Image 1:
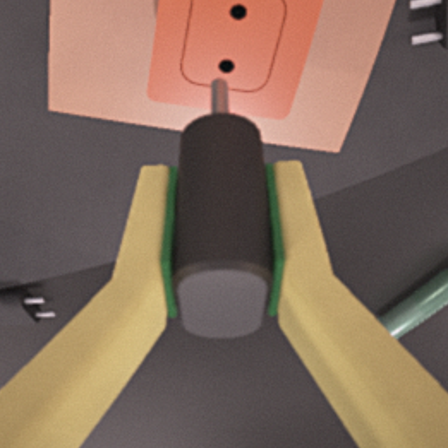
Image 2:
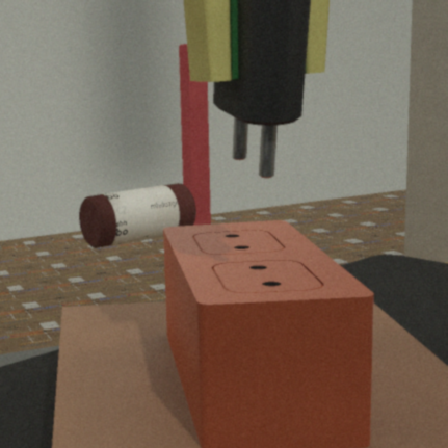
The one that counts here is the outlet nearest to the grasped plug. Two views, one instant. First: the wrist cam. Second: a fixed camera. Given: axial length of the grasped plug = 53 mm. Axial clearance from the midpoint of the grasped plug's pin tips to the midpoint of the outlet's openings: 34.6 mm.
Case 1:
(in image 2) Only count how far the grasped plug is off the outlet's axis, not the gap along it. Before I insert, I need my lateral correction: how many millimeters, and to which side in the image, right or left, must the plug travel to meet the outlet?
3.3 mm, right
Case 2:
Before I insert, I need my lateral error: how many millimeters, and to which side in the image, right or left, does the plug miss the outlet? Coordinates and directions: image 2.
3.3 mm, left
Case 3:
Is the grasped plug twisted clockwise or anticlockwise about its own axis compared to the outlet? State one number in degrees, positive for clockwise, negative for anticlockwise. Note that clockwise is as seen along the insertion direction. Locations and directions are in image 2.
-13
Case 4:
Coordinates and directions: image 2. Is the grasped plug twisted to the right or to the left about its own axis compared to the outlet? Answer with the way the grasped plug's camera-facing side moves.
Right
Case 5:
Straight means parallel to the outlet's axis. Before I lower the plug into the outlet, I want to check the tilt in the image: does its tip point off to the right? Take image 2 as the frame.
No
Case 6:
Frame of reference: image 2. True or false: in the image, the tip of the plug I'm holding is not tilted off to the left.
False
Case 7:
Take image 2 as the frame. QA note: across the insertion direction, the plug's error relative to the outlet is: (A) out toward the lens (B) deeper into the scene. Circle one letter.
A
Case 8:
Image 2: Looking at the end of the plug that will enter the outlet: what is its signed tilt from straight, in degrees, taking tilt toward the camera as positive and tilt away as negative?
-8°
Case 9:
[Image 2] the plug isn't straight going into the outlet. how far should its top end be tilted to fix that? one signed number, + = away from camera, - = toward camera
+8°
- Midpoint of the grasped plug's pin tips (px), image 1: [220, 111]
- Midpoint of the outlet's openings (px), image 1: [232, 39]
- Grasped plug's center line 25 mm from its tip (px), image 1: [221, 190]
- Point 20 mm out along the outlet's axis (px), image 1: [235, 73]
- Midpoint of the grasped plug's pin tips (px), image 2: [252, 167]
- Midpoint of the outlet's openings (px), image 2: [264, 275]
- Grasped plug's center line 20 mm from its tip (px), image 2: [256, 100]
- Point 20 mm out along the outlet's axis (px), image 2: [264, 212]
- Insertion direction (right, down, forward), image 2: [0.08, 0.97, 0.23]
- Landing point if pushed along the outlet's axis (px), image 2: [253, 279]
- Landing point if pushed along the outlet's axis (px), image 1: [217, 47]
